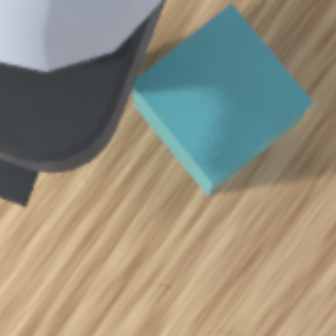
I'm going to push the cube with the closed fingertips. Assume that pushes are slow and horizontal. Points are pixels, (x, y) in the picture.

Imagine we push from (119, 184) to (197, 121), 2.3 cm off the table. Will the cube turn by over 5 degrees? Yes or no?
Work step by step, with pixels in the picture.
In the picture, it goes mostly right.
The center of mass is at (219, 104).
The push's line passes through the center of mass.
Pushing right, through the center of mass, slides it with almost no turn.
Answer: No
